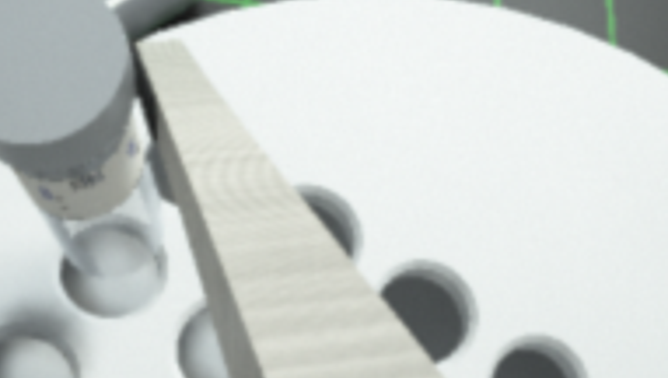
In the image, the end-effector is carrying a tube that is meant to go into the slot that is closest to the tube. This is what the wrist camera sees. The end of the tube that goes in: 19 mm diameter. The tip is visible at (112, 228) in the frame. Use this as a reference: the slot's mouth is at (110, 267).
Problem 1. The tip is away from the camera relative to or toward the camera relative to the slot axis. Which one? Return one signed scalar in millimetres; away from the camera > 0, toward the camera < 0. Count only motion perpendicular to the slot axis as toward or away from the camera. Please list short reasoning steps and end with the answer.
Tip at (112, 228), slot at (110, 267)
Gap along the axis ≈ 23.6 mm
Pushed straight in, it lands at (110, 269)
Its miss has a component of 2.0 px toward the camera
Scale that way ≈ 4.83 px/mm
Offset = 2.0 / 4.83 = 0.4 mm
So: -0.4

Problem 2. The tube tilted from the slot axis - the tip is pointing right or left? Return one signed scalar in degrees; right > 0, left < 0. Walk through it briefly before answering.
Tip at (112, 228)
50 mm back along its center line: (60, 115)
If it were straight, that would be at (118, 102)
The difference has a component of 57.0 px left
At about 7.36 px/mm, that's 57.0 / 7.36 = 7.7 mm
Its top leans asin(7.7 / 50) = 9° that way, so its tip points right
So: 9

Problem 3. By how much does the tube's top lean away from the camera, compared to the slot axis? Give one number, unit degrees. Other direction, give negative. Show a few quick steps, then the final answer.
Tip at (112, 228)
50 mm back along its center line: (60, 115)
If it were straight, that would be at (118, 102)
The difference has a component of 13.9 px toward the camera
At about 6.62 px/mm, that's 13.9 / 6.62 = 2.1 mm
Its top leans asin(2.1 / 50) = 2° that way, so its tip points away from the camera
So: -2

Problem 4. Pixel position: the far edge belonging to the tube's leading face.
(114, 183)

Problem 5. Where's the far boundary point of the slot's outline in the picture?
(112, 219)

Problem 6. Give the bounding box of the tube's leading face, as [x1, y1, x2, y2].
[65, 183, 160, 274]

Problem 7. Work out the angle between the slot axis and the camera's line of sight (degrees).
18°
